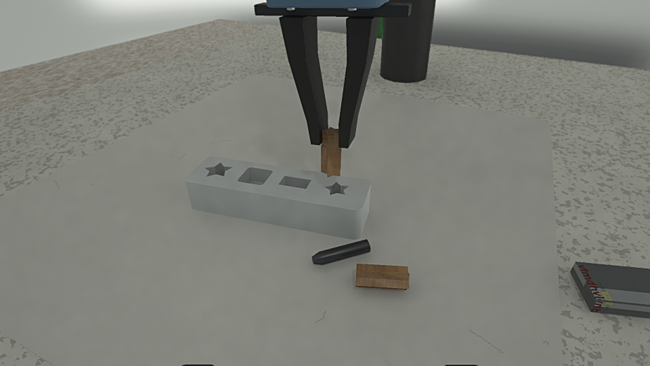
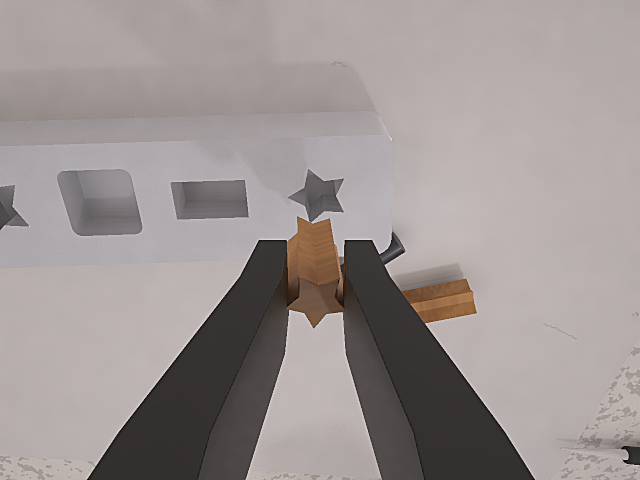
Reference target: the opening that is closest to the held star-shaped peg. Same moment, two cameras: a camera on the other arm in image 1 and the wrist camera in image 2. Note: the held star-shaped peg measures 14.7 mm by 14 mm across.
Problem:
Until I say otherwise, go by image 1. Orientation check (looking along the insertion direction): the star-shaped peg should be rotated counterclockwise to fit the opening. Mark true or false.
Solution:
False

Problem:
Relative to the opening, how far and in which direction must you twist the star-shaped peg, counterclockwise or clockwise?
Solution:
Twist it 12° clockwise.

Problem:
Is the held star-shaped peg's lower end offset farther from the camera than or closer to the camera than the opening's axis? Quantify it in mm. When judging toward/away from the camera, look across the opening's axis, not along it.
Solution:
3.9 mm closer

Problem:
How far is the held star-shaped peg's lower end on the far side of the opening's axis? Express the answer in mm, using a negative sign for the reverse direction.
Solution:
-3.9

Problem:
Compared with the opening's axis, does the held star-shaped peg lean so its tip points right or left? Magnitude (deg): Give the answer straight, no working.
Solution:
1° left

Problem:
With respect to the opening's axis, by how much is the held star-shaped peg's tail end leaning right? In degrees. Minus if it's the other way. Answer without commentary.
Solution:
+1

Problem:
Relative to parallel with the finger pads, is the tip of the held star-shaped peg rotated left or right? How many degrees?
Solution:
3° left

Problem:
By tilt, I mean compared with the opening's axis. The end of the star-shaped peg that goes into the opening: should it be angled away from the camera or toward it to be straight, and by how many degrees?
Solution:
Away from the camera, 2°

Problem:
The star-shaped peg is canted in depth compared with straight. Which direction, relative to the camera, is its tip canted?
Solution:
Toward the camera
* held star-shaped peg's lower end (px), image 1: (331, 172)
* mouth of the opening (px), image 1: (336, 188)
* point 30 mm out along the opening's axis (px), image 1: (337, 153)
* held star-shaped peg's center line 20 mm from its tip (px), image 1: (332, 147)
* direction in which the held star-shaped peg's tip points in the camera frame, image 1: [-0.02, 0.85, 0.53]
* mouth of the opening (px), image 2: (318, 196)
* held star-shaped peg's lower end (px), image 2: (311, 236)
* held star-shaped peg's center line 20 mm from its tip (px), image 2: (314, 273)
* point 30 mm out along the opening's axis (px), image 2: (322, 245)
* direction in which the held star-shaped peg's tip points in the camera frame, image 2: [-0.05, -0.45, 0.89]
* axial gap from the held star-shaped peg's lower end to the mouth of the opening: 16.7 mm
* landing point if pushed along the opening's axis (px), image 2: (310, 211)
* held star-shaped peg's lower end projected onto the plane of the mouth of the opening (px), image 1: (331, 191)
